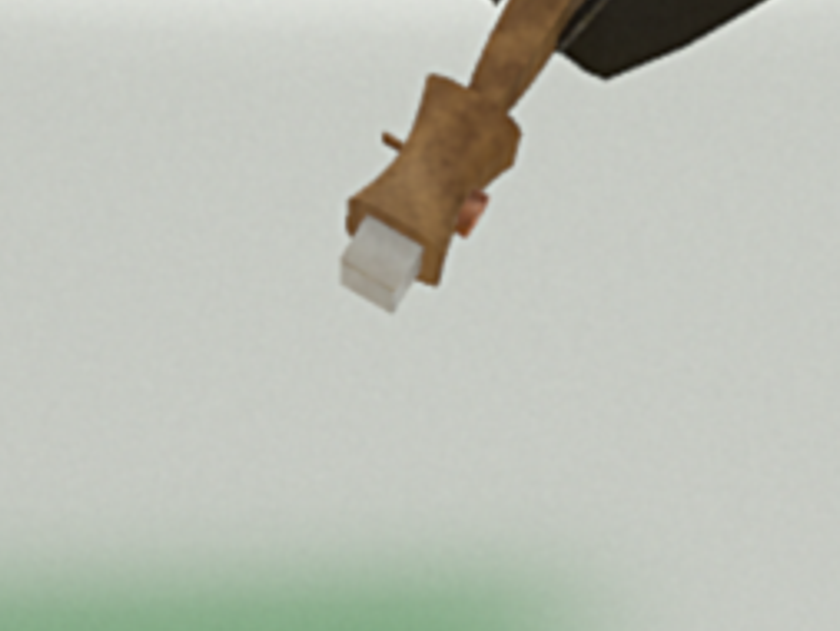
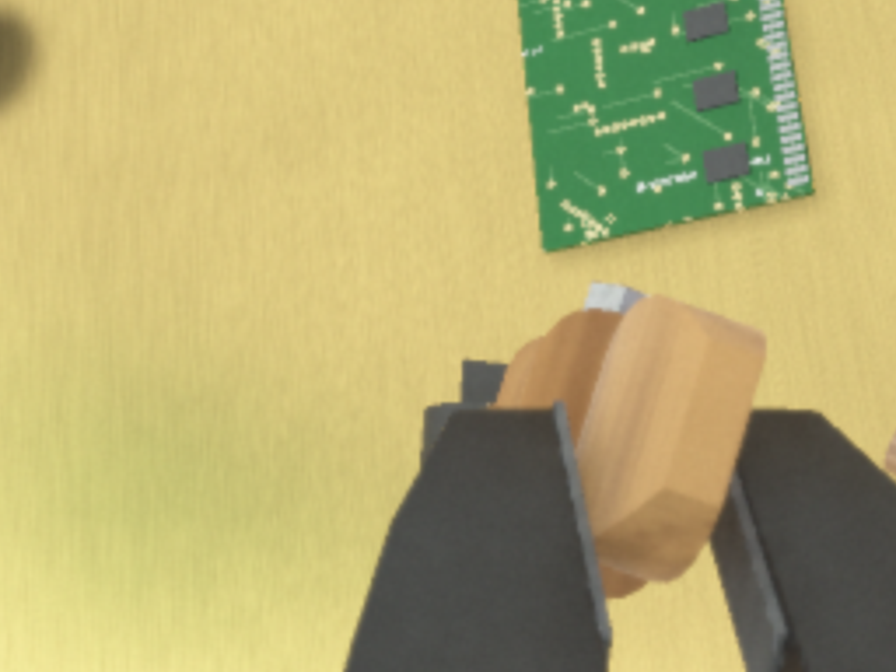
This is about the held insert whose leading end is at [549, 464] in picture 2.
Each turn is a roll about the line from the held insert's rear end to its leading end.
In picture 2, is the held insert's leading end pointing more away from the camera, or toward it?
away
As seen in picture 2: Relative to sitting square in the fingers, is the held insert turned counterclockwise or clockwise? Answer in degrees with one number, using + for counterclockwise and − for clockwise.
-20
